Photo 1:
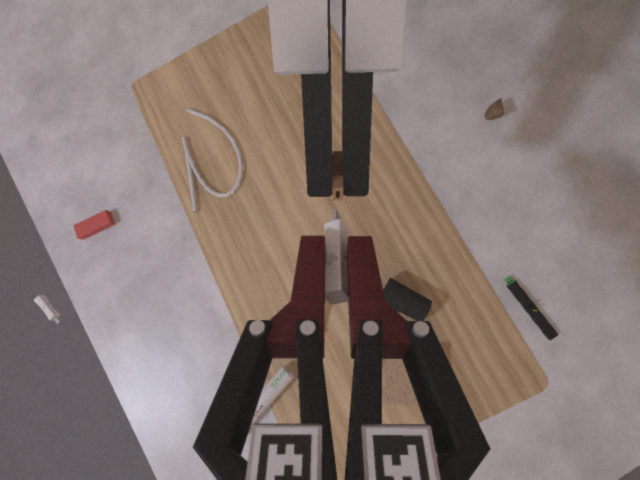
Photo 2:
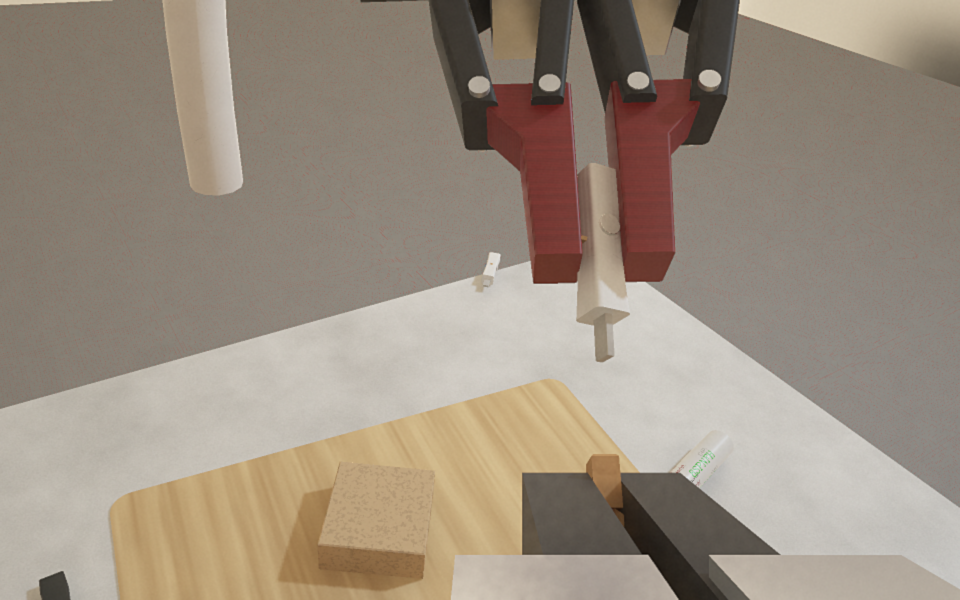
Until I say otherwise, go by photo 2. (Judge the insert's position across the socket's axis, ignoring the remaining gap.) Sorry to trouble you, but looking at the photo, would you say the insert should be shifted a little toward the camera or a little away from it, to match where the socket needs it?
away
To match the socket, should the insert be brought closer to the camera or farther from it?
Farther
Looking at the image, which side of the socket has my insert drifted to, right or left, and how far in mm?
Right, 1.9 mm
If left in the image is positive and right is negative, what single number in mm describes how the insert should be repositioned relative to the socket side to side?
+1.9 mm
